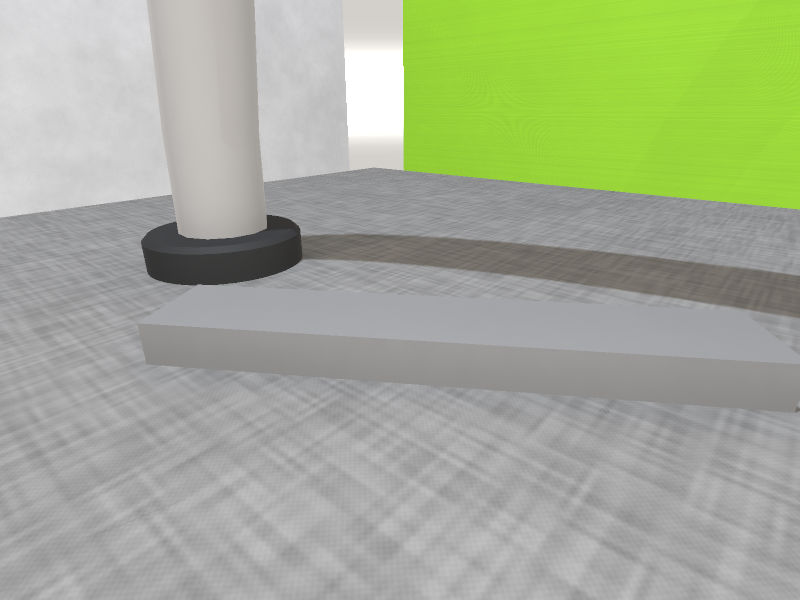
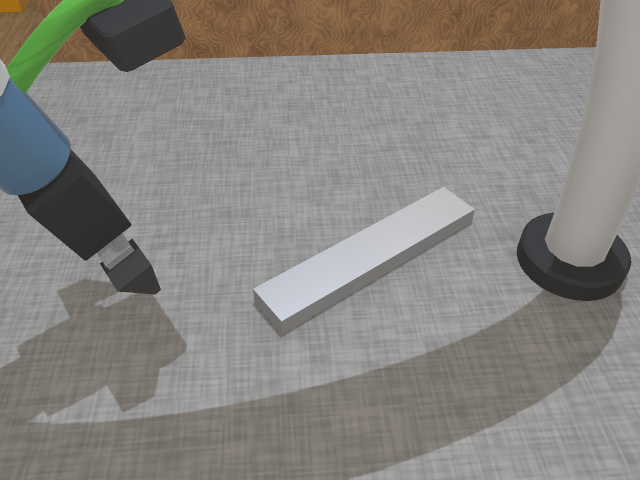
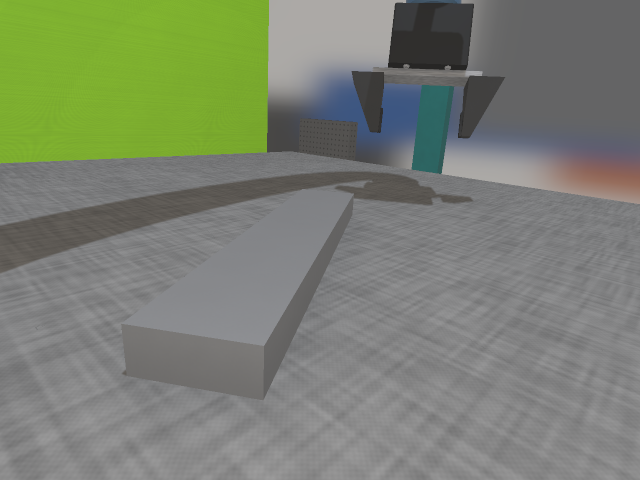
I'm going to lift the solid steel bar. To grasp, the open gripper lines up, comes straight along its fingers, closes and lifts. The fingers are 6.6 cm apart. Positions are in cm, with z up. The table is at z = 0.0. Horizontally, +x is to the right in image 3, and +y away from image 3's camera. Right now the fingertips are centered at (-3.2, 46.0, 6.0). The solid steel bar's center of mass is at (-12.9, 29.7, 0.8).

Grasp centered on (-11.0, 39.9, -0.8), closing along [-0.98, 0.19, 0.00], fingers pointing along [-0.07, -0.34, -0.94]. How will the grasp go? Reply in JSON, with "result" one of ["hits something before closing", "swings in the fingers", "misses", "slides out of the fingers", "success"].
{"result": "hits something before closing"}
